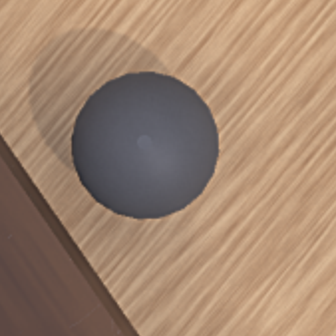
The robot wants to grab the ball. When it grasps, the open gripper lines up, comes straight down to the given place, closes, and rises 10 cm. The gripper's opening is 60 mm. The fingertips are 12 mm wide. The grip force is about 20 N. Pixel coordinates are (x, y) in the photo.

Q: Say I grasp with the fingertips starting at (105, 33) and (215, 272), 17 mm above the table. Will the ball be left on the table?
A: No.
